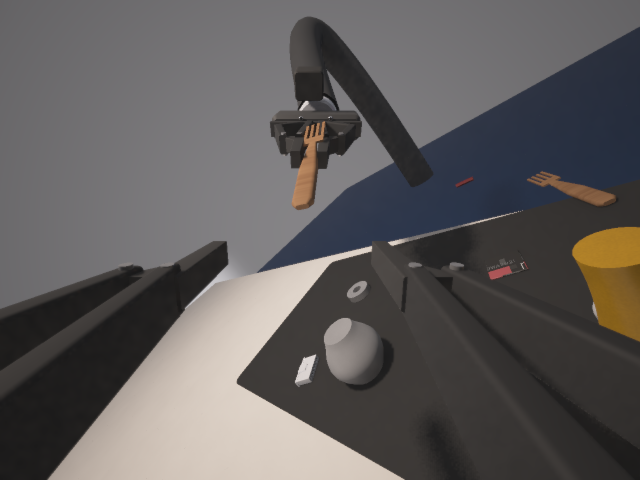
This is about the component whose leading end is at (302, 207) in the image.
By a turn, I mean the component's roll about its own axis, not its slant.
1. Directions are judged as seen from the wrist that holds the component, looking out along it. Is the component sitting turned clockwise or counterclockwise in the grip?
clockwise
